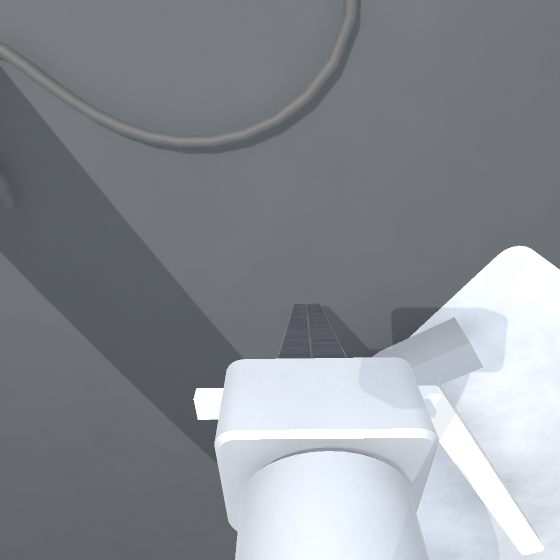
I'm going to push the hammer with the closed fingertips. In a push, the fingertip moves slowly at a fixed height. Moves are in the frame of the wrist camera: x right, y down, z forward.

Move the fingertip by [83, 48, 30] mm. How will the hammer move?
It slides, and turns clockwise by about 15° (seen from above).
